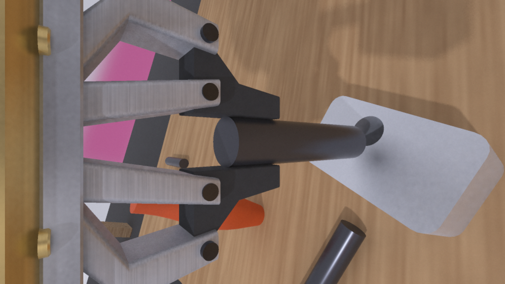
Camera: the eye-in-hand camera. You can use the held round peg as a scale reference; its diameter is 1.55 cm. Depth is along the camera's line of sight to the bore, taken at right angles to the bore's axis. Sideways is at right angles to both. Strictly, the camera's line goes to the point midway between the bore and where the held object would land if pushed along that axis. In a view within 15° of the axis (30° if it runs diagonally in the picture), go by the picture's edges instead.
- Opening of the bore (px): (367, 130)
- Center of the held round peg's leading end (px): (350, 142)
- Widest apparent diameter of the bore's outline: 33 px
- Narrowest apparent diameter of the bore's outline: 28 px
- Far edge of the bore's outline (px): (355, 124)
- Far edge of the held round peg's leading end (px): (337, 134)
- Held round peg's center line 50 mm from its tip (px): (270, 142)
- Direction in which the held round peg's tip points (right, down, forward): [0.80, 0.00, 0.60]
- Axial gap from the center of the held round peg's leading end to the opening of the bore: 12.3 mm
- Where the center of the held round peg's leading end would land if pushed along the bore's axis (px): (363, 148)
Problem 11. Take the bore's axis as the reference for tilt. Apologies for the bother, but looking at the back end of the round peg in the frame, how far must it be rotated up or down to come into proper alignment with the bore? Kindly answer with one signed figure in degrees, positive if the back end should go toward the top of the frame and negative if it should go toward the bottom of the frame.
+14°
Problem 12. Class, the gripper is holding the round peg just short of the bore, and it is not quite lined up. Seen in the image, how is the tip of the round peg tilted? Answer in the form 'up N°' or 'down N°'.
up 14°
